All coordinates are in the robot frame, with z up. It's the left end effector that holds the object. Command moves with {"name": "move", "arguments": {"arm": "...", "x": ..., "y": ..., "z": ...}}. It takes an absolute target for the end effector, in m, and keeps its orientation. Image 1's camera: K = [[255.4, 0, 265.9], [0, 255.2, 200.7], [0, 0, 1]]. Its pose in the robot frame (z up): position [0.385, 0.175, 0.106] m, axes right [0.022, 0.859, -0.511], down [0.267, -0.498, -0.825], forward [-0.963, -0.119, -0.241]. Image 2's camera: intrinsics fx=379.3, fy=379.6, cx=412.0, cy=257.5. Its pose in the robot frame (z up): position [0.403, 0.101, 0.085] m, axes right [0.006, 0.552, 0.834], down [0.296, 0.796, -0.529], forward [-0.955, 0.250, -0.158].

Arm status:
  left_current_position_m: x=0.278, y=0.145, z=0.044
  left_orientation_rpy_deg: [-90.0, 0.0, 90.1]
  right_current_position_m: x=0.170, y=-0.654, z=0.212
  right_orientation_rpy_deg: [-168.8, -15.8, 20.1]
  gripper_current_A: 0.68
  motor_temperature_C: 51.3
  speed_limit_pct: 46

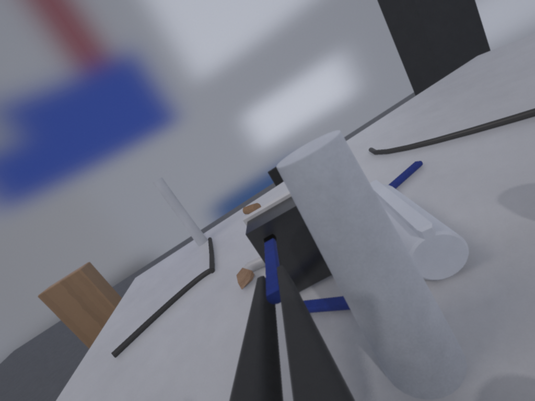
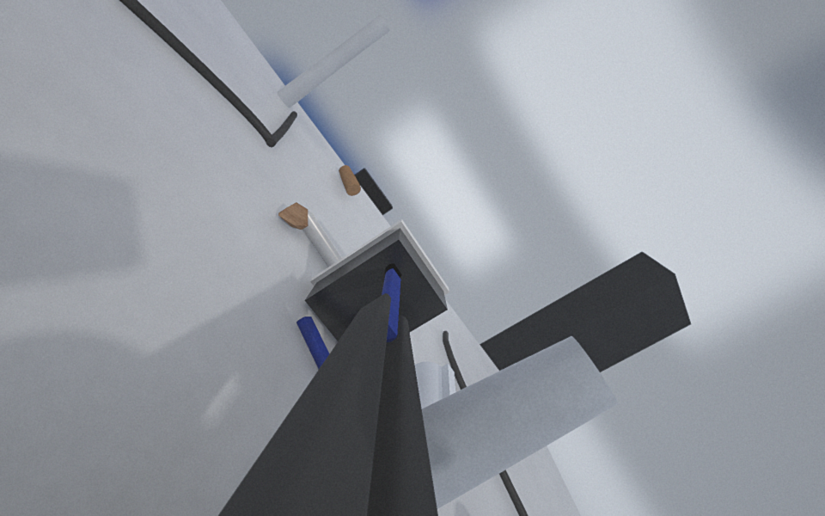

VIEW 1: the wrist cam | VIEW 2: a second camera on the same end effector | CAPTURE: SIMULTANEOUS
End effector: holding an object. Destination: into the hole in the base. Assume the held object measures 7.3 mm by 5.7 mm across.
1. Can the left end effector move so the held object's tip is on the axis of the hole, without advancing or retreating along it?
{"name": "move", "arguments": {"arm": "left", "x": 0.278, "y": 0.145, "z": 0.044}}
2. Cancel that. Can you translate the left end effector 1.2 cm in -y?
{"name": "move", "arguments": {"arm": "left", "x": 0.278, "y": 0.133, "z": 0.044}}
